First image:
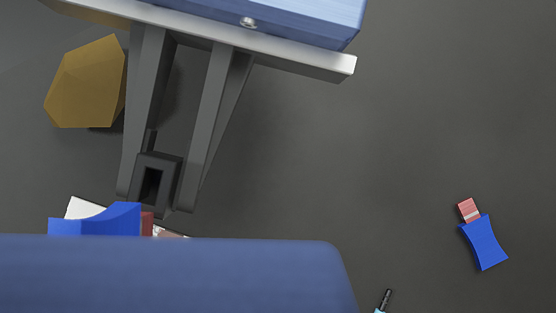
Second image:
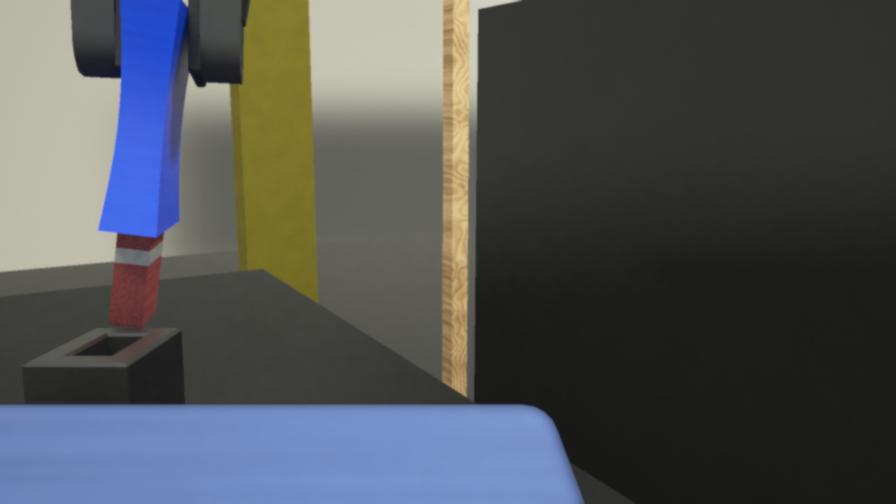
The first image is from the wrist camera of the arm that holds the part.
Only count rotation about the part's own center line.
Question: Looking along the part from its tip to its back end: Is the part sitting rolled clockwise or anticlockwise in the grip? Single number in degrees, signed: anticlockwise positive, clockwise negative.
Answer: 1.5
